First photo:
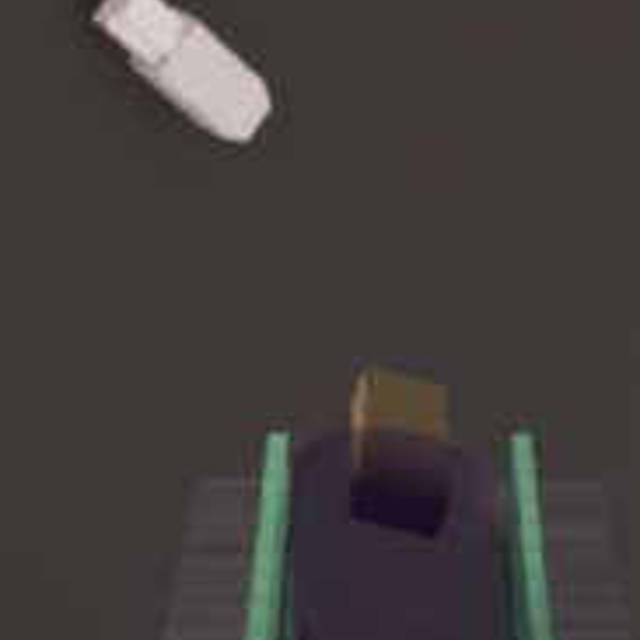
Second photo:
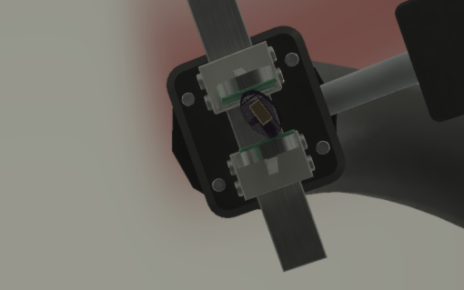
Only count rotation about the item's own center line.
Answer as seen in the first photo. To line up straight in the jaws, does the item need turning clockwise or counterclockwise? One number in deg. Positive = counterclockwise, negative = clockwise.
16.5
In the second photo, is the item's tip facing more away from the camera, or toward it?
toward
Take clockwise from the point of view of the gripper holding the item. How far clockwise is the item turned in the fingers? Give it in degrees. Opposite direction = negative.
16.5
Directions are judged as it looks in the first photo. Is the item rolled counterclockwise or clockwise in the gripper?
clockwise
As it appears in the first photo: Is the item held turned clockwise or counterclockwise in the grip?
clockwise
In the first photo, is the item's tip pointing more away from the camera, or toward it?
away
